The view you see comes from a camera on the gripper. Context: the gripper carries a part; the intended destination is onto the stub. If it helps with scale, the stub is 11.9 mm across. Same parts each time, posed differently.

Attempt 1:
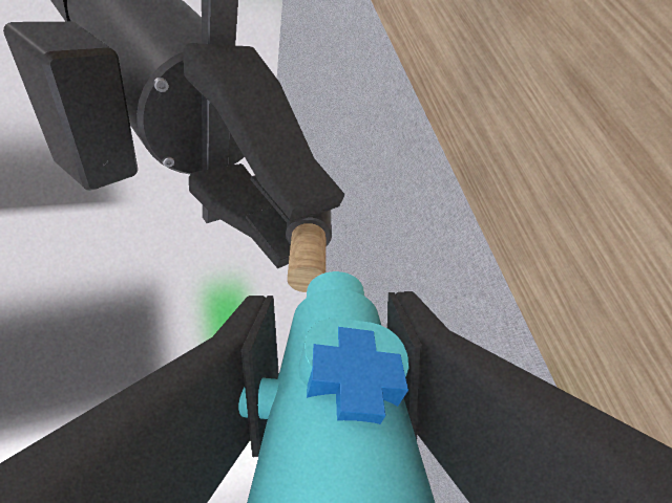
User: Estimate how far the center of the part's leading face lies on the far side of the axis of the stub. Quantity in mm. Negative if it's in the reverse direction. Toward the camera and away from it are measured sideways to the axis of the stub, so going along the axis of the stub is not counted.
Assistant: -4
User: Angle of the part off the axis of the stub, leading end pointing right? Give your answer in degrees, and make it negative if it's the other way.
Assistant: 1
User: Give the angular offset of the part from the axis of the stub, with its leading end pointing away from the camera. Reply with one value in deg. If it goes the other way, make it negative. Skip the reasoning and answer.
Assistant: 6
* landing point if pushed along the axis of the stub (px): (334, 271)

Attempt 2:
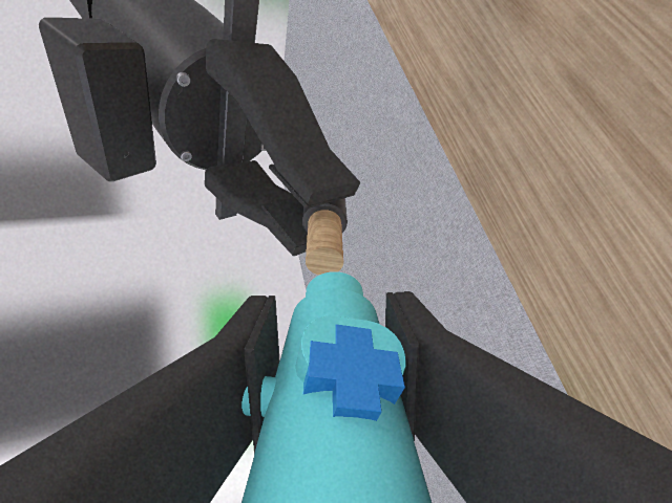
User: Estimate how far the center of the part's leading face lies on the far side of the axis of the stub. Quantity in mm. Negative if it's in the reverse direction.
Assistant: 0
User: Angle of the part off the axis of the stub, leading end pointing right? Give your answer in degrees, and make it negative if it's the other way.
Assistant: 1
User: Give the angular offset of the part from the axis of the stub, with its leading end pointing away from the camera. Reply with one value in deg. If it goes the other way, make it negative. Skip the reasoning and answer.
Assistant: 5
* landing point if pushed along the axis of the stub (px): (333, 262)

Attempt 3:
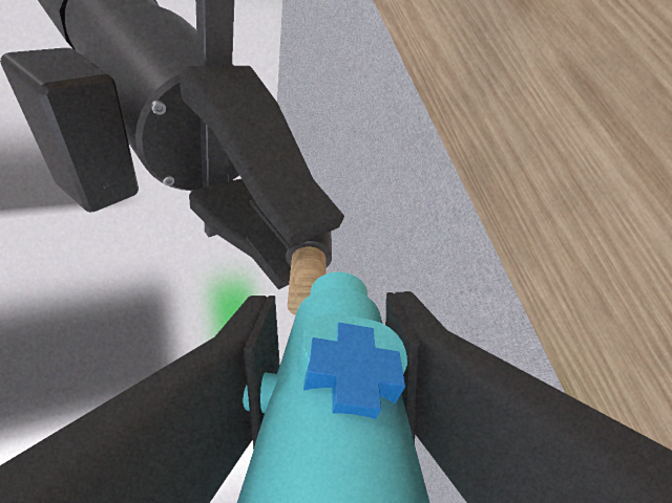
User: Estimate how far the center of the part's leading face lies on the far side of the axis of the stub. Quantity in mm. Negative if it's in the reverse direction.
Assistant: -9
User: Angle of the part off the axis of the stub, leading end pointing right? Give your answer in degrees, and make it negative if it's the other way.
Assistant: 3
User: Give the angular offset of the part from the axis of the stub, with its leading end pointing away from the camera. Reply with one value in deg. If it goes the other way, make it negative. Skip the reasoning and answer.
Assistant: 9
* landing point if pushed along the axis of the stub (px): (338, 287)
